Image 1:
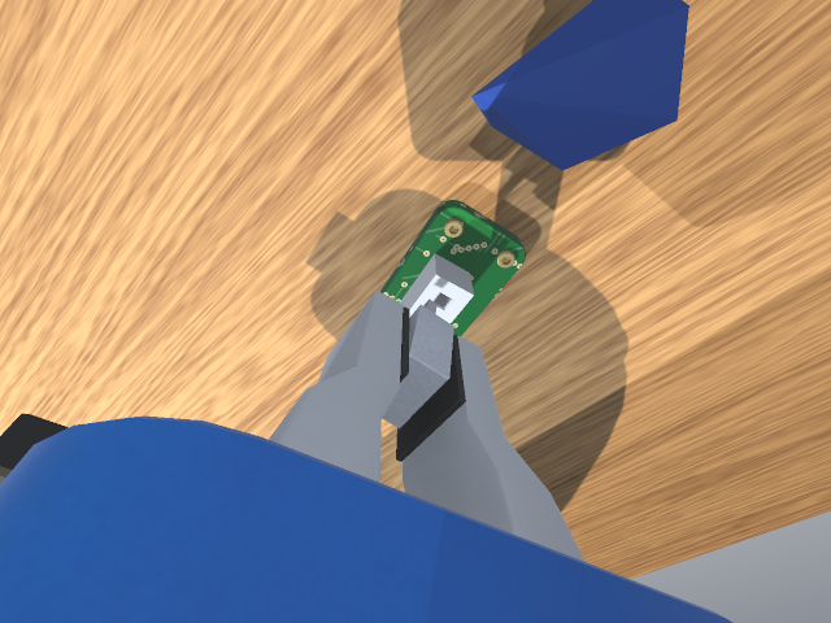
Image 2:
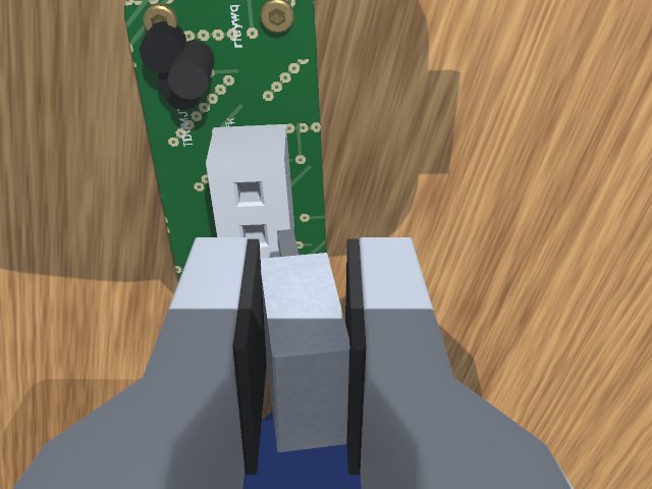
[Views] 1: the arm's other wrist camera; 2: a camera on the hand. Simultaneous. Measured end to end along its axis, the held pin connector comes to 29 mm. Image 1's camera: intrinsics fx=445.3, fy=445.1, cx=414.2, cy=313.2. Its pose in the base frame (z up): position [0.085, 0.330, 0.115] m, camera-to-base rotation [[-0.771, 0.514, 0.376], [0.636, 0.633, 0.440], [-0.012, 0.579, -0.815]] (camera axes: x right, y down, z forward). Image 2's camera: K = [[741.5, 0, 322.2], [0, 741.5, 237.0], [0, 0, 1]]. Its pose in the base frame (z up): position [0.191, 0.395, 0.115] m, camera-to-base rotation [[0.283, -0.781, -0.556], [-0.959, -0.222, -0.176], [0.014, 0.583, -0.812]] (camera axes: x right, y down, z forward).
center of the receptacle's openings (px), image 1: [434, 311]
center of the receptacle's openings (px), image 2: [251, 215]
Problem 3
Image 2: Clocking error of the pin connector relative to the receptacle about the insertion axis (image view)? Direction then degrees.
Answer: CW 2.5 deg
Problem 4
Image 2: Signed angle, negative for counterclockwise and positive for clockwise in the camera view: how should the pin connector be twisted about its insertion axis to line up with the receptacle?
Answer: -2.5°
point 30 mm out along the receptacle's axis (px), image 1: [437, 392]
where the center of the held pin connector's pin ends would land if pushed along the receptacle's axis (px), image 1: [421, 296]
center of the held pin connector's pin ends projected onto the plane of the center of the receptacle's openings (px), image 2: [287, 225]
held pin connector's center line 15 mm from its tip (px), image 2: [298, 324]
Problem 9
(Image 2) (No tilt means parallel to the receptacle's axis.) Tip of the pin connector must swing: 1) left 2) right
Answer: 2
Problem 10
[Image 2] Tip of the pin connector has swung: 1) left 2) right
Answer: 1
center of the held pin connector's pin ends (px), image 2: [286, 258]
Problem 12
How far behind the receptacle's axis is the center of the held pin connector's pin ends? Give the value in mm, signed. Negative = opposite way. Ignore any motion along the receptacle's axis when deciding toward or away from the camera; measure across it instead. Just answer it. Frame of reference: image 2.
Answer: 1
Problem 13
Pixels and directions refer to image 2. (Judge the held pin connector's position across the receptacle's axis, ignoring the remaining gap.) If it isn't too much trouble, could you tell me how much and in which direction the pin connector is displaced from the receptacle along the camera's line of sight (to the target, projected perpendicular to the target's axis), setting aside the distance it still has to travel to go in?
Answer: 1 mm away from the camera
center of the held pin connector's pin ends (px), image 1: [421, 315]
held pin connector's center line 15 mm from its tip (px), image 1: [413, 351]
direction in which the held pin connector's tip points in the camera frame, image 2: [-0.15, -0.58, 0.80]
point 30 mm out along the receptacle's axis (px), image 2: [236, 349]
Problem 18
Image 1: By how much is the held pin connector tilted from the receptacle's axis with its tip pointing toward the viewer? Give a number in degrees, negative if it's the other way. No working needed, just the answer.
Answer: -4.5
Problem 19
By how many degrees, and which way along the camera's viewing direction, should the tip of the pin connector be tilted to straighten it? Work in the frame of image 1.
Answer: 4.5° toward the camera
